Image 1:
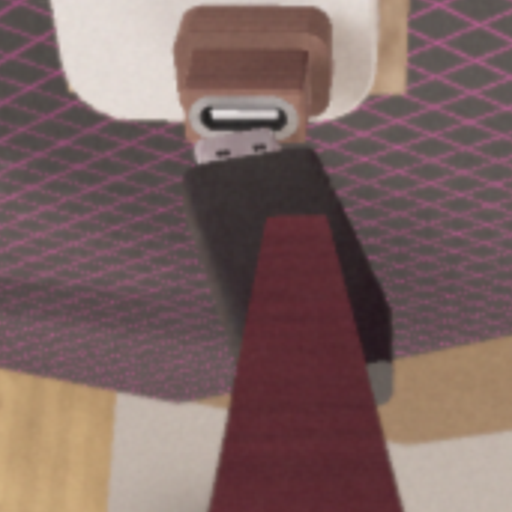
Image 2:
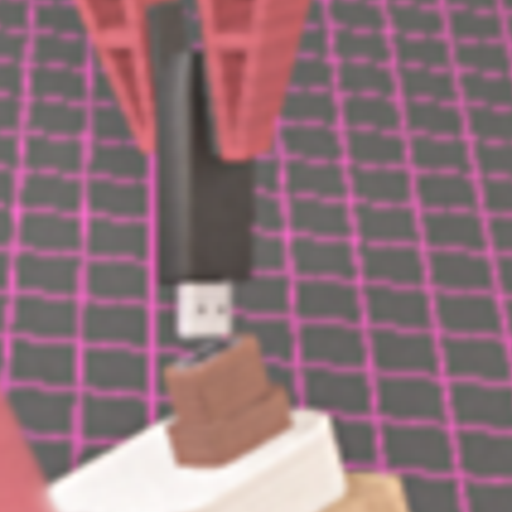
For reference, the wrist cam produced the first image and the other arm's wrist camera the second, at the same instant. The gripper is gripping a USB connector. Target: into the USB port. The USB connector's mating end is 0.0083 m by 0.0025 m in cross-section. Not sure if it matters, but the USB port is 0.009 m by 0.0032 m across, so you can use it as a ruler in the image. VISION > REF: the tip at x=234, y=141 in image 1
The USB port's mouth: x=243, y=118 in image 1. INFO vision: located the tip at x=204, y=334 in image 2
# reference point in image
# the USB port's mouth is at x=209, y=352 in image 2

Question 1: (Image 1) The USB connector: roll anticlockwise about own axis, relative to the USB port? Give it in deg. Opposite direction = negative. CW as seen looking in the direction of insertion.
-1.7
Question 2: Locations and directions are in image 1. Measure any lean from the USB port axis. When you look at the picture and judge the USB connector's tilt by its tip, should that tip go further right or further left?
The tip should go further right.
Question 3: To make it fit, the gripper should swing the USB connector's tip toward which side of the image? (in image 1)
Right
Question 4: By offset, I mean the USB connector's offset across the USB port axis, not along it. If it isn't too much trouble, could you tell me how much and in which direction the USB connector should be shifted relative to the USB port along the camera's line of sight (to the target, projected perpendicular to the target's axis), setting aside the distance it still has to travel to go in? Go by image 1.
1.0 mm toward the camera
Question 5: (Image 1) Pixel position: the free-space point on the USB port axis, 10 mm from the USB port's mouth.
x=232, y=176
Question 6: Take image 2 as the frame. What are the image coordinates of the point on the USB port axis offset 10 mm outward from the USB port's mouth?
x=189, y=283
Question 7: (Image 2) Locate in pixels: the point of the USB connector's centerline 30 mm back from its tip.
x=204, y=106
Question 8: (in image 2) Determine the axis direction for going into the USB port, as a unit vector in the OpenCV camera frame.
[0.32, 0.89, 0.33]
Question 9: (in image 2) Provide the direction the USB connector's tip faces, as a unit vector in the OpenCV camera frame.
[0.03, 0.98, 0.18]
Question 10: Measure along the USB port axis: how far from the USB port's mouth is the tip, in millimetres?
2.9 mm
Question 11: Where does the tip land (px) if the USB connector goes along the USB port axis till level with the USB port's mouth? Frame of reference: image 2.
x=210, y=354
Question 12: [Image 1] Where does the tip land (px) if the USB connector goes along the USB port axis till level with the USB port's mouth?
x=237, y=125
